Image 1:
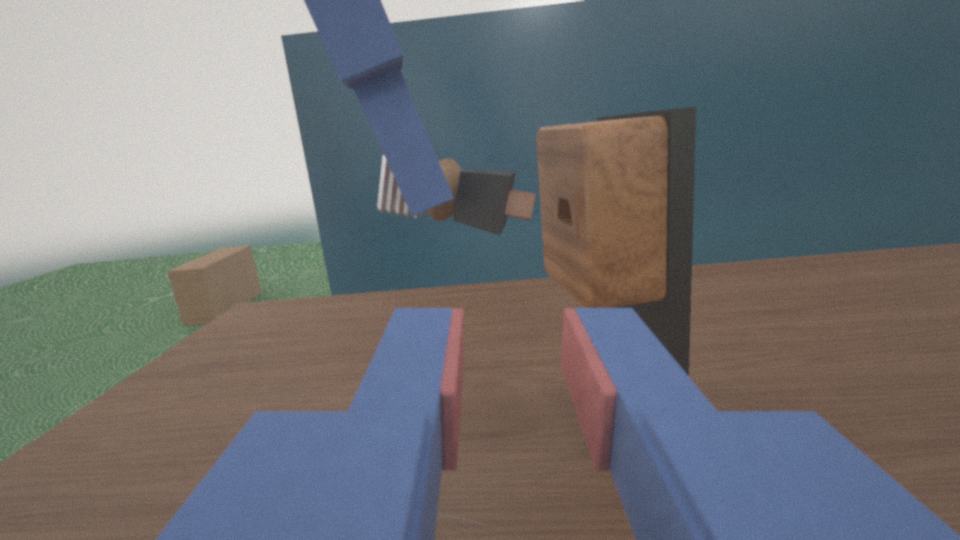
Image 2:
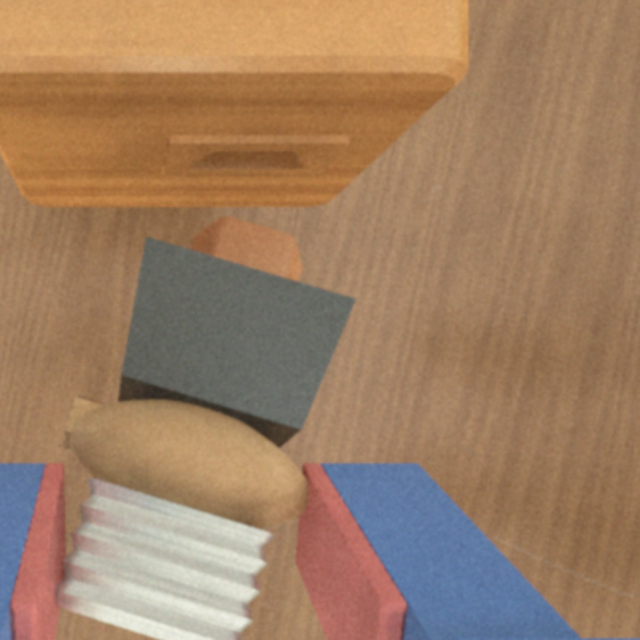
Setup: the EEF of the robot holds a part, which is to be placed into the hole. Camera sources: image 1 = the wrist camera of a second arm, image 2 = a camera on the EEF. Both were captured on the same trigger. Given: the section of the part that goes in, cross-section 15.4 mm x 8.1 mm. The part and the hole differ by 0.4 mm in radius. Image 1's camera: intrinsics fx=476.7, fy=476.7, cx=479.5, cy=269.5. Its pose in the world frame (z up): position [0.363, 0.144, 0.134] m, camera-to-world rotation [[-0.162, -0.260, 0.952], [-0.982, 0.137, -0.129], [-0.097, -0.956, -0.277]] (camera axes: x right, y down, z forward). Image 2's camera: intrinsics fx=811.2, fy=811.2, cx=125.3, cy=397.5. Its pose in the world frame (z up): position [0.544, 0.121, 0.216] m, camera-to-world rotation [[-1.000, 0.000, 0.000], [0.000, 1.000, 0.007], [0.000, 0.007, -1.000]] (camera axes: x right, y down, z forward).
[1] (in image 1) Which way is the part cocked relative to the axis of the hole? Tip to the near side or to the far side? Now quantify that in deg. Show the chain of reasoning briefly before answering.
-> If it were straight, the part would be seen about 75° from end-on
It's seen about 90° from end-on
Its rear end leans 90 - 75 = 15° to the far side, so its tip points to the near side
So: 15° to the near side
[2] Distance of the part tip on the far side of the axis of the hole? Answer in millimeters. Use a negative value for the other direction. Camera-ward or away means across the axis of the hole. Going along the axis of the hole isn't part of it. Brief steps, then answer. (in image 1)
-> Image 1: tip at (533,206), hole at (564,210)
Image 2: tip at (253,238), hole at (249,160)
Let g be the gap along the axis, d the offset away from image 1's camera, and s the offset downward in image 1
s ≈ -2.9 mm
In image 1 it looks 10.5 mm out along the axis: 0.95 g + 0.31 d = 10.5
In image 2 it looks 0.5 mm across the axis (right is positive): -1.0 d + 0.02 s = 0.5
Solving: g = 11.2 mm, d = -0.6 mm
So: -0.6
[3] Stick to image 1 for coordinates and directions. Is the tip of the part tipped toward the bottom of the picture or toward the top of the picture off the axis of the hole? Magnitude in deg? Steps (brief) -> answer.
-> Tip at (533,206)
50 mm back along its center line: (397,181)
If it were straight, that would be at (391,224)
The difference has a component of 43.4 px toward the top of the picture
At about 2.88 px/mm, that's 43.4 / 2.88 = 15.1 mm
Its rear end leans asin(15.1 / 50) = 18° that way, so its tip points toward the bottom of the picture
So: 18° down
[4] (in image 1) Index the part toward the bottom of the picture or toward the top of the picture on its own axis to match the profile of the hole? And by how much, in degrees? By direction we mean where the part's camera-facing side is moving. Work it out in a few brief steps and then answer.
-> Across its tip, its midline runs from (531,217) to (535,195)
Matched to the hole, that would run from (531,217) to (535,195)
So it's rolled about 0°
So: 0°
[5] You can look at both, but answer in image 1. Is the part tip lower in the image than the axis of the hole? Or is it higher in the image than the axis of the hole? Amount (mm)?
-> 2.9 mm higher
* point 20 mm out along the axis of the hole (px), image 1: (509,217)
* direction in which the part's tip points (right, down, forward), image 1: [0.98, 0.19, -0.09]
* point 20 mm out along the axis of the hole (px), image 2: (249,305)
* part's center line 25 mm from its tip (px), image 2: (203,410)
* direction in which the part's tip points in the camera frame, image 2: [0.29, -0.92, 0.25]
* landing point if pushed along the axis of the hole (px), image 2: (253,154)
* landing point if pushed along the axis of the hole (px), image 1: (563,202)
